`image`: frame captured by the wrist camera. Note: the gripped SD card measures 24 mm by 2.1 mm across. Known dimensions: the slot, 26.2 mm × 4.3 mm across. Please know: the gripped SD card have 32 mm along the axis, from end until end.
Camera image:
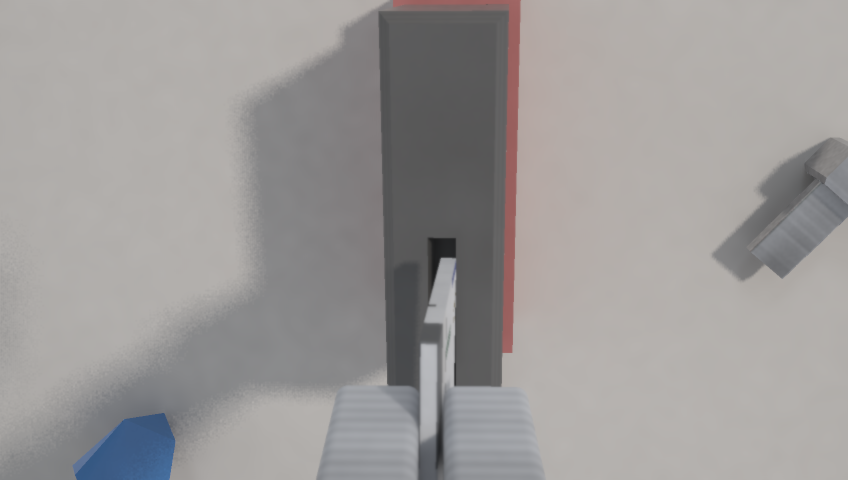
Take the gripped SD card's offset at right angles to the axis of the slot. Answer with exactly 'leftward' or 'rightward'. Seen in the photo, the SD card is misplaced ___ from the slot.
rightward
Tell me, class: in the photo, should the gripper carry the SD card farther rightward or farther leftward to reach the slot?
It should carry it farther leftward.
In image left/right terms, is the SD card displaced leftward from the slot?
No
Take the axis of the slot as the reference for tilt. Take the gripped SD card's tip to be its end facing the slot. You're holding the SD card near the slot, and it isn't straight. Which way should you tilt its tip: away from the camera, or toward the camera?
toward
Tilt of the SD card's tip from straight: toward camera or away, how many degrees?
Away, 2.4°
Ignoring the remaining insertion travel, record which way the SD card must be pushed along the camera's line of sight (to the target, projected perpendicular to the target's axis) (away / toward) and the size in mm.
Away, 0.8 mm
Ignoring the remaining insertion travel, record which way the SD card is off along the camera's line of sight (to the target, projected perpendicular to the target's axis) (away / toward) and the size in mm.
Toward, 0.8 mm
